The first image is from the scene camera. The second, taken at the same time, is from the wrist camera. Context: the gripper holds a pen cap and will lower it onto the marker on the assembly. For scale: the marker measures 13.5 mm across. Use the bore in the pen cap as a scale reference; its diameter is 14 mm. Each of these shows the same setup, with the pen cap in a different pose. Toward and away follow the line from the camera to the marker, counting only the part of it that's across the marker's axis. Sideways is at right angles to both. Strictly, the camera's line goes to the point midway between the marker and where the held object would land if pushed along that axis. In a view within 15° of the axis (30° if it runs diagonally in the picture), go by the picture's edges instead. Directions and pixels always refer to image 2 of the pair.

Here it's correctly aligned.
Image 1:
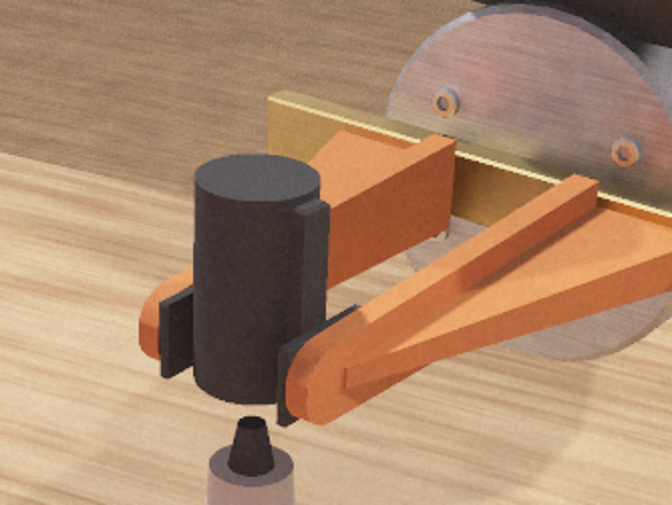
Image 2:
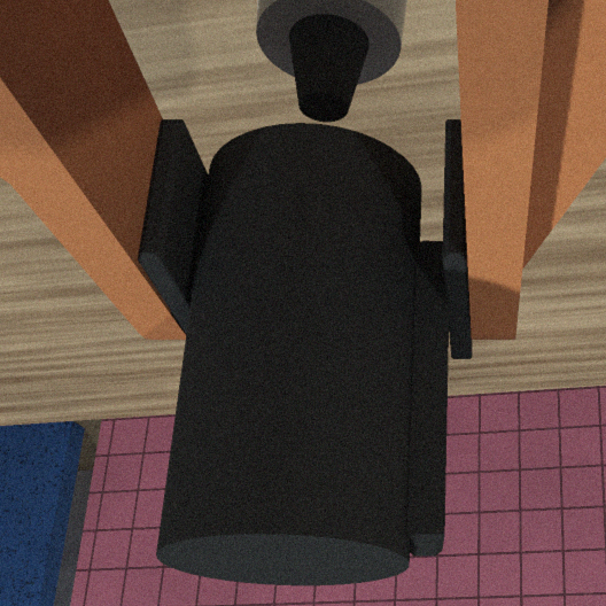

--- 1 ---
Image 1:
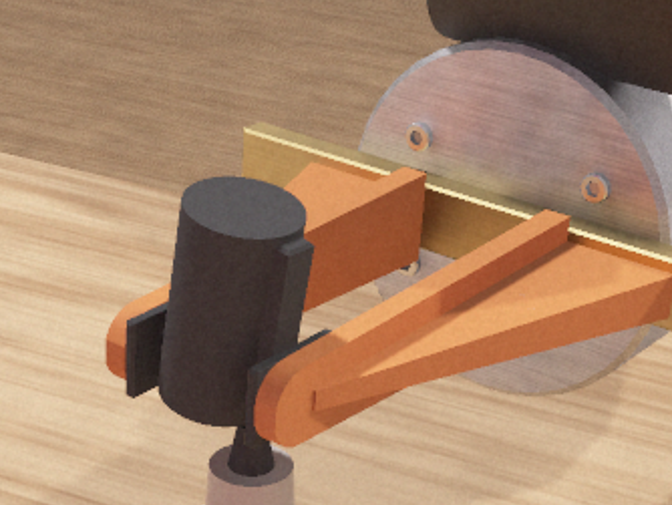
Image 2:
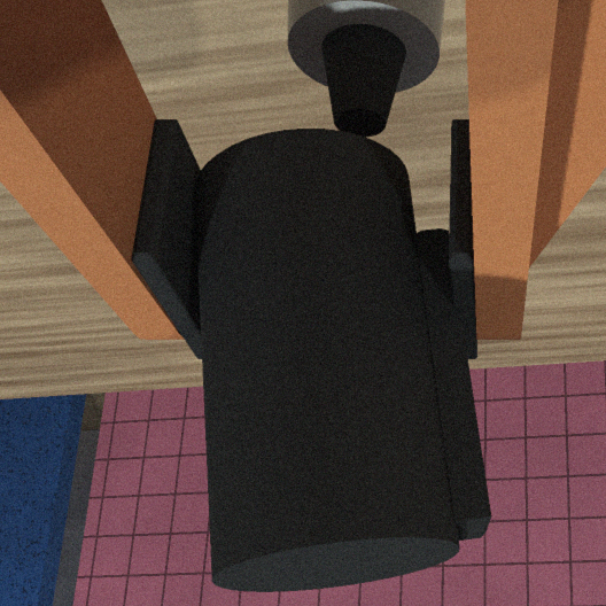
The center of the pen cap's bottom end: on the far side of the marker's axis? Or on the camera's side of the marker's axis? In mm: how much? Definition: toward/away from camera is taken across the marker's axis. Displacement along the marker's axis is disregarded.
3.3 mm to the far side

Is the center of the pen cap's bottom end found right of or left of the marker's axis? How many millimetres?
4.0 mm left

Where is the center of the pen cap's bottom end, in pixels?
(303,185)

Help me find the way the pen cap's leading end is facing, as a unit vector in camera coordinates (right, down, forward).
[-0.15, -0.91, 0.38]

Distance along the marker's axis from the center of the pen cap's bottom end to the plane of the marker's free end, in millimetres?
4.2 mm

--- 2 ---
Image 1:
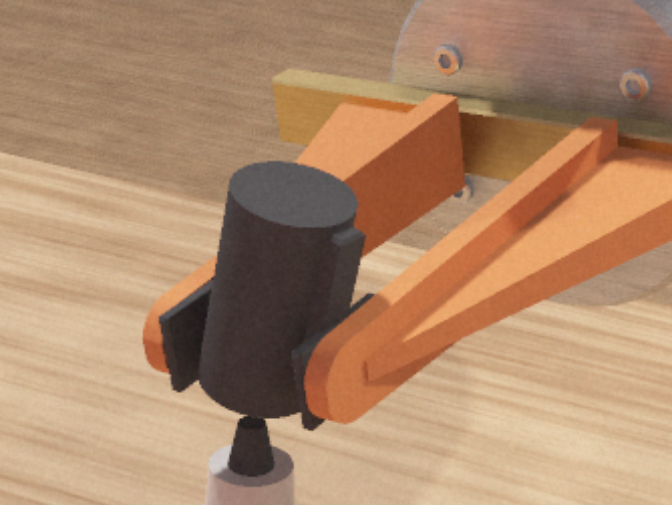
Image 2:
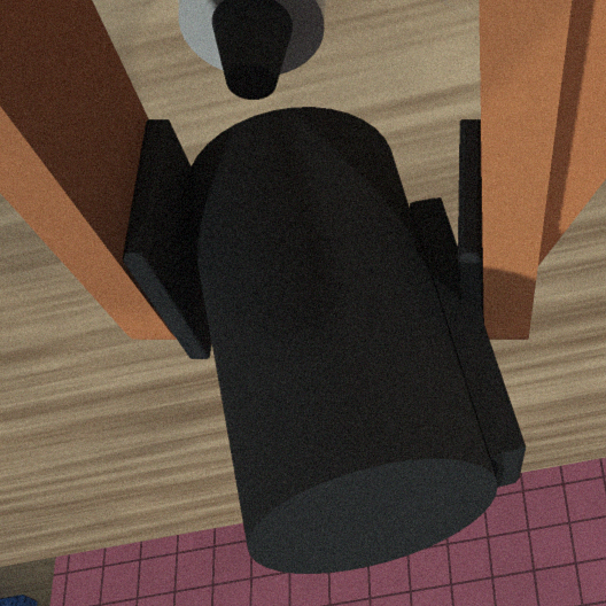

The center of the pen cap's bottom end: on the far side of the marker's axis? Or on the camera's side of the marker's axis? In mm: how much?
2.1 mm to the far side

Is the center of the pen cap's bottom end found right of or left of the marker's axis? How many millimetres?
3.3 mm right

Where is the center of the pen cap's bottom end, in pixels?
(292,179)

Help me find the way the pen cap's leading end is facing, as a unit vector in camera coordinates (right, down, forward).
[-0.28, -0.81, 0.51]

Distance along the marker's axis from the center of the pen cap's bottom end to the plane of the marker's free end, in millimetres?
8.5 mm

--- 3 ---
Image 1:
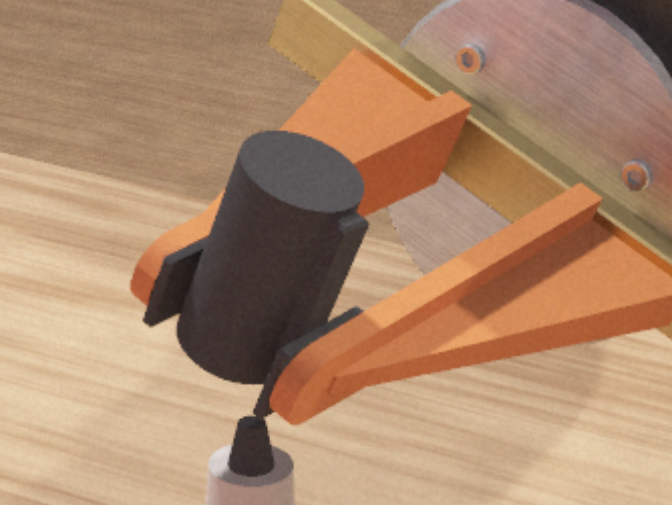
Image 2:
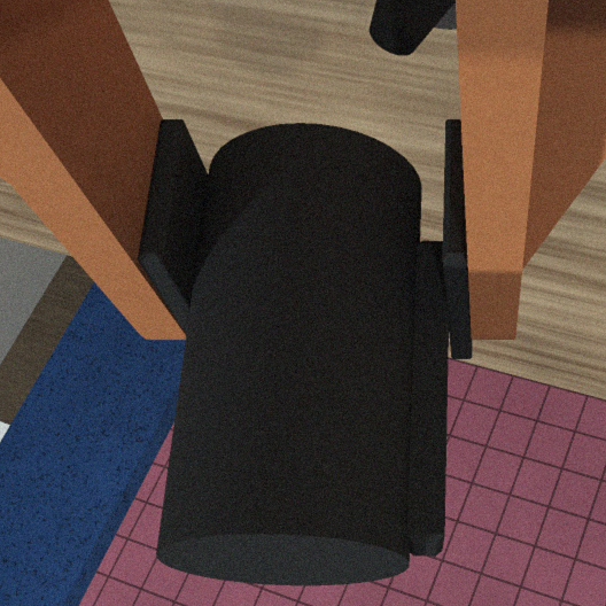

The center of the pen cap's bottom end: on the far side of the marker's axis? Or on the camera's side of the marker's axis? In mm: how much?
3.1 mm to the far side

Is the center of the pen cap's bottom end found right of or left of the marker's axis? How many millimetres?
0.1 mm left

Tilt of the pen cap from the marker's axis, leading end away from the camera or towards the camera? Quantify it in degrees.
8° away

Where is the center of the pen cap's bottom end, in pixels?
(317,182)

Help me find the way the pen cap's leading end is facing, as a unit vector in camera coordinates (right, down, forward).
[0.00, -0.91, 0.42]

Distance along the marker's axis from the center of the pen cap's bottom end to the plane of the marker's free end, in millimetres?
13.2 mm
